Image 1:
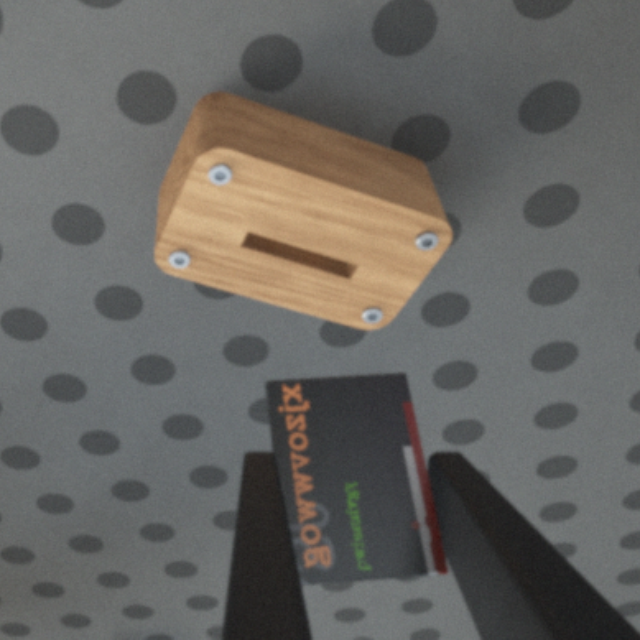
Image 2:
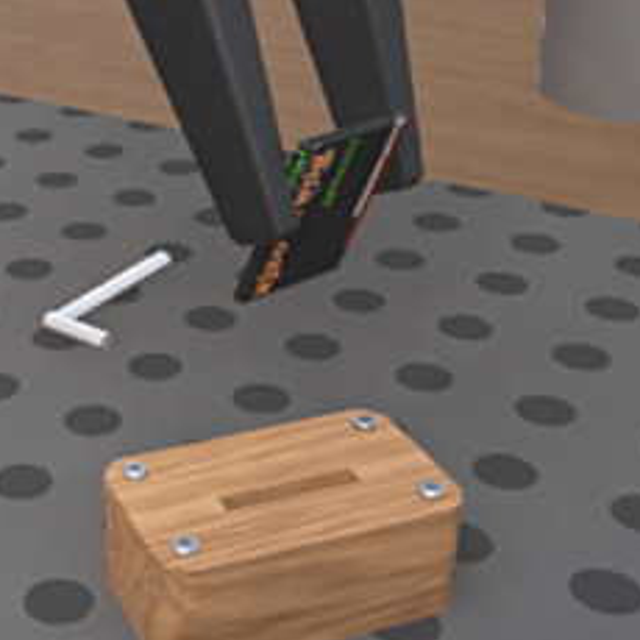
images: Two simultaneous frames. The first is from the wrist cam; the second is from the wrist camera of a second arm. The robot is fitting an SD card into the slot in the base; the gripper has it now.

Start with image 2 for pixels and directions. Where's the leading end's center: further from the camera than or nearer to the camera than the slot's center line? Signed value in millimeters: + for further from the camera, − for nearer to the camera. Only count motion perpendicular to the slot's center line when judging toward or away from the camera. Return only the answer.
5
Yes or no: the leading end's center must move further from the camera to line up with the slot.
no
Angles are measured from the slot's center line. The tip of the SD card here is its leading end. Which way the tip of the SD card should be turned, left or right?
It should be turned to the right.
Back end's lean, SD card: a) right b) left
a
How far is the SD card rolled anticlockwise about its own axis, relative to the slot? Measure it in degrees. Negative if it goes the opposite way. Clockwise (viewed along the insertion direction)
21
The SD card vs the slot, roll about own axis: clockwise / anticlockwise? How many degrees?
anticlockwise, 21°
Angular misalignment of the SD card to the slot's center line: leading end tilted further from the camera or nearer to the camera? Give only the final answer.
further
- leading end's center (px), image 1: (335,378)
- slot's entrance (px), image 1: (300,256)
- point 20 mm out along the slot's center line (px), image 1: (310,322)
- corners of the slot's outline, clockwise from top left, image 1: (247,231), (359,265), (350,279), (240,246)
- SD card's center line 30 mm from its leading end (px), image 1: (365,565)
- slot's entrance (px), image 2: (289,489)
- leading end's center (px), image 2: (285,283)
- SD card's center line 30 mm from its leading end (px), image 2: (351,139)
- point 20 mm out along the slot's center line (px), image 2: (295,392)
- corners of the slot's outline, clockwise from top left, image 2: (216,497), (349,468), (361,480), (226,511)
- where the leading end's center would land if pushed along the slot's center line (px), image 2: (276,473)
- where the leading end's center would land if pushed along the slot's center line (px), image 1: (311,238)
